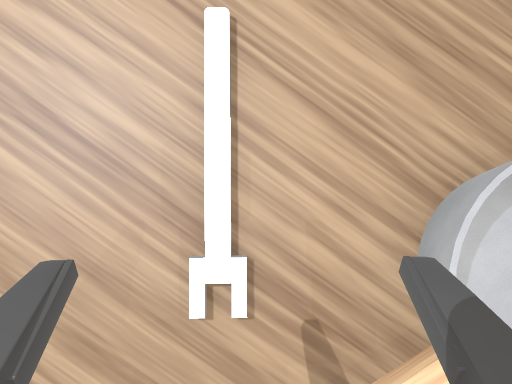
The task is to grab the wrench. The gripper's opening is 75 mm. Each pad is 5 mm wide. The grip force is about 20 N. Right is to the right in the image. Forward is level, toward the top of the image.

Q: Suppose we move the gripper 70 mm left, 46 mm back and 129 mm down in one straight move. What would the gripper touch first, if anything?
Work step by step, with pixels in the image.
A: Path of the gripper's tip: (240, 265) to (110, 315)
Height above the table: 152 mm to 24 mm
Nothing is in the way.
Answer: Nothing

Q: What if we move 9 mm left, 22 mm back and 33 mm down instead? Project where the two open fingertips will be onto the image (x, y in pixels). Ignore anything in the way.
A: (89, 322) and (332, 318)

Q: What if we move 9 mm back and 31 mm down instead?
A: (117, 280) and (361, 277)
